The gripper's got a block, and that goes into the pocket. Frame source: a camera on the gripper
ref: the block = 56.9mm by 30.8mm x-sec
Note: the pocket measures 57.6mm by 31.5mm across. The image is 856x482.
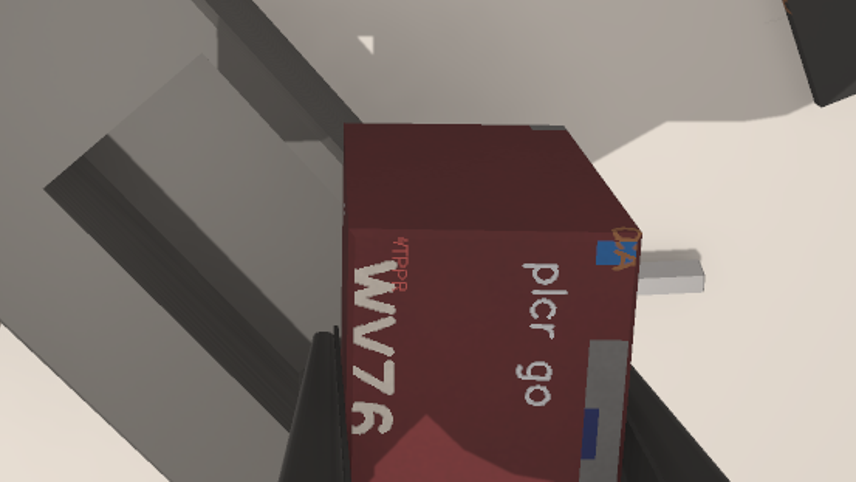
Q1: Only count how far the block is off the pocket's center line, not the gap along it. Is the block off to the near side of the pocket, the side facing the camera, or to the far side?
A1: far
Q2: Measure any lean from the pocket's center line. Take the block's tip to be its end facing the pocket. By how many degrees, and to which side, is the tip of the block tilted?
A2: 2° to the right
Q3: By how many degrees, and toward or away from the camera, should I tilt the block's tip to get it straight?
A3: 2 degrees, toward the camera.
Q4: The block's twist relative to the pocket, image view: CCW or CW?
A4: CW
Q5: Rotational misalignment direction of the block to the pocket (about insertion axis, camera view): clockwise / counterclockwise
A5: clockwise
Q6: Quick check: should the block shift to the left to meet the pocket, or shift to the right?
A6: It should shift to the left.
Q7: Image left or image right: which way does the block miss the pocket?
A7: Image right
